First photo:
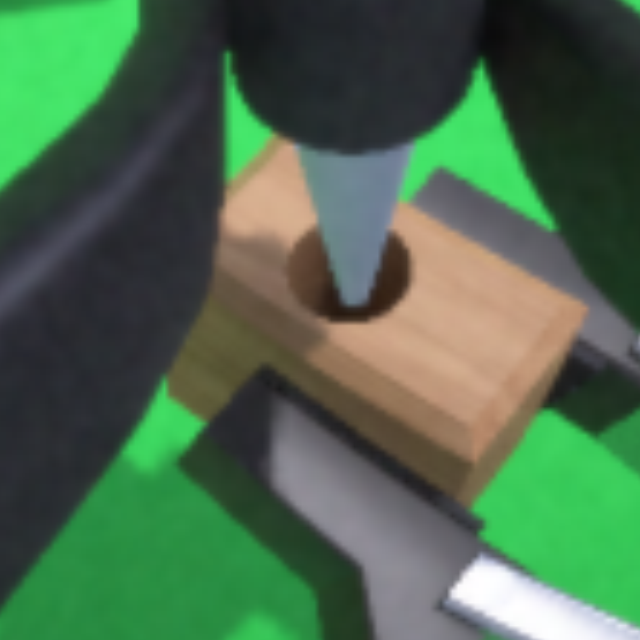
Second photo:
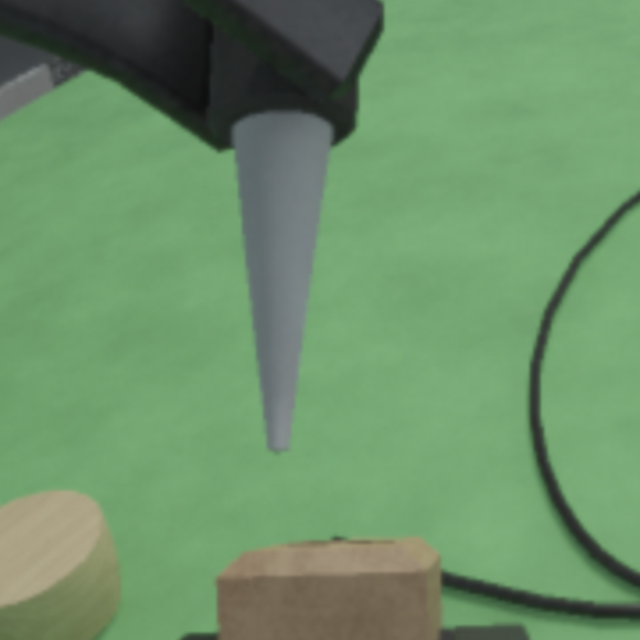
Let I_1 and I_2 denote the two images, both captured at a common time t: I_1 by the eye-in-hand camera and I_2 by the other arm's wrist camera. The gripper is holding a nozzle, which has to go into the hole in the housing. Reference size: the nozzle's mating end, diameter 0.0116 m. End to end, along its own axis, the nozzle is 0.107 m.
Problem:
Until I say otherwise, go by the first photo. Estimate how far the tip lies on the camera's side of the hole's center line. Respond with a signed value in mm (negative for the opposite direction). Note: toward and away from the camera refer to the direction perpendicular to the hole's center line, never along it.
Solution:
7

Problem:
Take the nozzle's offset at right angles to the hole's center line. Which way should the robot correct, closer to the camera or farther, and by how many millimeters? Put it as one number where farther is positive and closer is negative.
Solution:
+7 mm

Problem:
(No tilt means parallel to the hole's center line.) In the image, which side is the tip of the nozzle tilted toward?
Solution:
Right

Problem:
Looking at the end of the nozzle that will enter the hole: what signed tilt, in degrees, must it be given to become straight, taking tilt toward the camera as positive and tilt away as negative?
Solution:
-3°

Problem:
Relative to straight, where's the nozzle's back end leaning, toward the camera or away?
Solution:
It's leaning away from the camera.
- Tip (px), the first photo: (354, 294)
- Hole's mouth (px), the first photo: (349, 269)
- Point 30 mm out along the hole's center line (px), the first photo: (372, 122)
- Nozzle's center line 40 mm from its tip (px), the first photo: (354, 42)
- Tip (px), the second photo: (278, 451)
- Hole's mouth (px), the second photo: (341, 542)
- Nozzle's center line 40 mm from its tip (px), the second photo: (283, 113)
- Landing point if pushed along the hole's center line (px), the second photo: (281, 546)
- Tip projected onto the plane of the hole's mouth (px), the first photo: (347, 336)

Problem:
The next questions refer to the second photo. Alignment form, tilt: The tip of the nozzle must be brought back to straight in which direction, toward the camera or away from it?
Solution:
The tip must be brought back 5° away from the camera.

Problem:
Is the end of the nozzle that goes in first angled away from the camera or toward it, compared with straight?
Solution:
toward
